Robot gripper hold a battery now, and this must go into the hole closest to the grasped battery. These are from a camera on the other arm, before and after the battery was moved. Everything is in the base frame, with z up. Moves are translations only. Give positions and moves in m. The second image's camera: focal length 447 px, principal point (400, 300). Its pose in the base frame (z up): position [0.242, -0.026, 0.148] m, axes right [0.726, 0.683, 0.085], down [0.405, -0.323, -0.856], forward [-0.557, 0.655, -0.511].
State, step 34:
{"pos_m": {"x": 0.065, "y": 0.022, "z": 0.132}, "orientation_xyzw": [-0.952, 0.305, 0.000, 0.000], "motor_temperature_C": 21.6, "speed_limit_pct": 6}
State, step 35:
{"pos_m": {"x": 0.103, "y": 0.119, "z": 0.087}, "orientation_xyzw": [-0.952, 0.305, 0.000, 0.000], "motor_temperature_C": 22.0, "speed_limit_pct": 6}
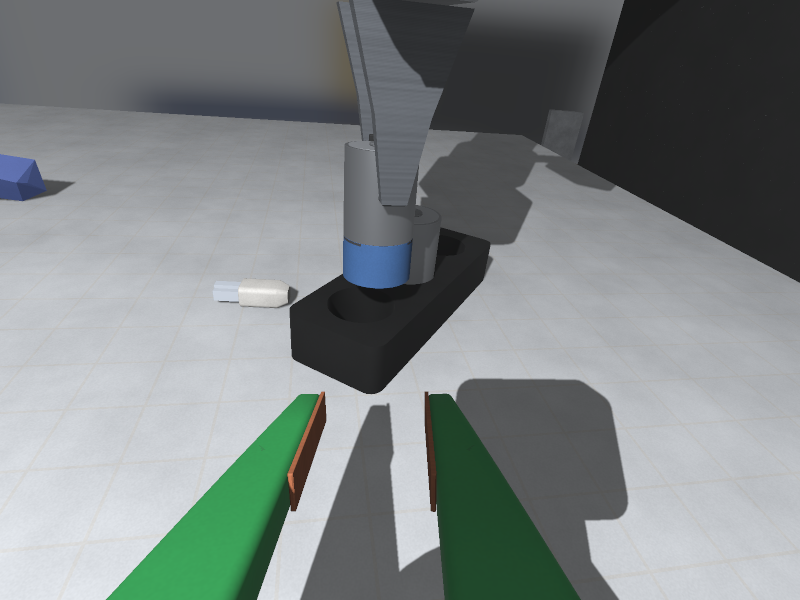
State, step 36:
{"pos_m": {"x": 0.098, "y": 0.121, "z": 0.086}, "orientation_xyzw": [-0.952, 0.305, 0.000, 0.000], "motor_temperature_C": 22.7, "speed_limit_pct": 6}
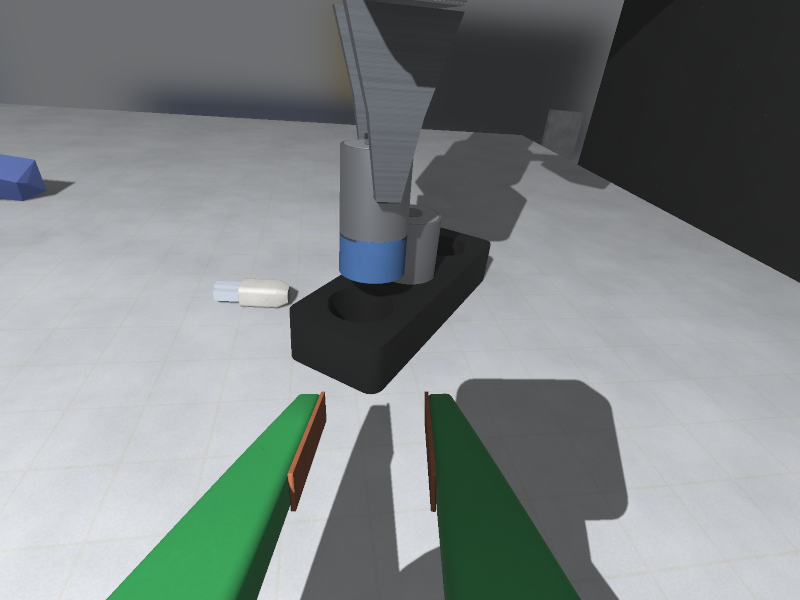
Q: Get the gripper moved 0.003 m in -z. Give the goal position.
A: {"x": 0.098, "y": 0.121, "z": 0.083}

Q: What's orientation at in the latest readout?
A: [-0.952, 0.305, 0.000, 0.000]

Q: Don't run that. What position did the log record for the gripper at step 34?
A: {"x": 0.065, "y": 0.022, "z": 0.132}
